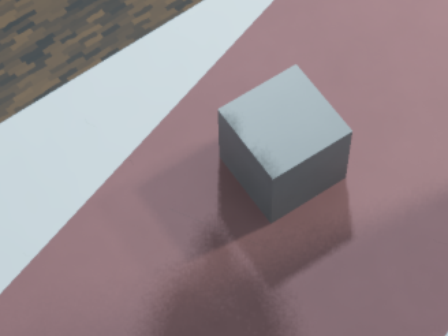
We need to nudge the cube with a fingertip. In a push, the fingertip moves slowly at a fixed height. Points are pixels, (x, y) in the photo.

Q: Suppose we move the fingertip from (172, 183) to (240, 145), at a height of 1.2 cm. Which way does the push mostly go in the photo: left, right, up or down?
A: right

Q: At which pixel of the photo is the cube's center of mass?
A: (283, 144)

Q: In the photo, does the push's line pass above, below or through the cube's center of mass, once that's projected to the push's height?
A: Above it

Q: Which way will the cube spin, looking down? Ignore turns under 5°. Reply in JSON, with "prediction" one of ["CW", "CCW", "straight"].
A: {"prediction": "CW"}
